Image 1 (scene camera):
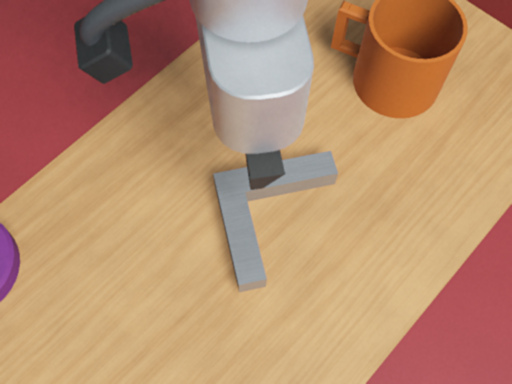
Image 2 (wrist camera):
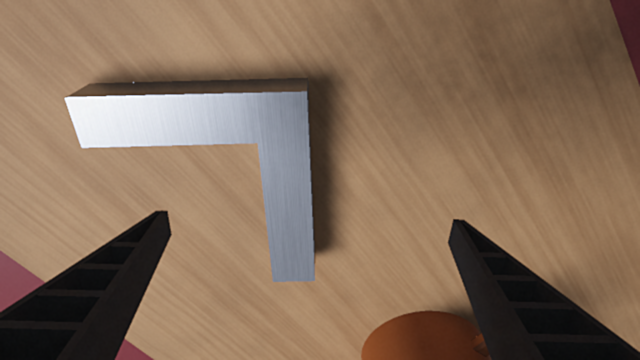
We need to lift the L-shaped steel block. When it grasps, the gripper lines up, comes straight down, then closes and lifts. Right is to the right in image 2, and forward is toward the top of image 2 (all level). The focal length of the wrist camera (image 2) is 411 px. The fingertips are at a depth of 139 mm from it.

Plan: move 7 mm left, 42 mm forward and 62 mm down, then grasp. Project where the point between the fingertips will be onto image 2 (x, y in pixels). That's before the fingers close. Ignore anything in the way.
[295, 57]

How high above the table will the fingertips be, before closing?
16 mm

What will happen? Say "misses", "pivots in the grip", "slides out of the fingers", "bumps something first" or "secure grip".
misses

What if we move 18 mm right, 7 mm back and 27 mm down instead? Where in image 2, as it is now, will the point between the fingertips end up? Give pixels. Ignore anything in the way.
[356, 201]

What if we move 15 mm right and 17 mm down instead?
[352, 200]

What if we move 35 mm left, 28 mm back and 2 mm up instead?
[217, 290]

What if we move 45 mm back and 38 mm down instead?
[313, 257]
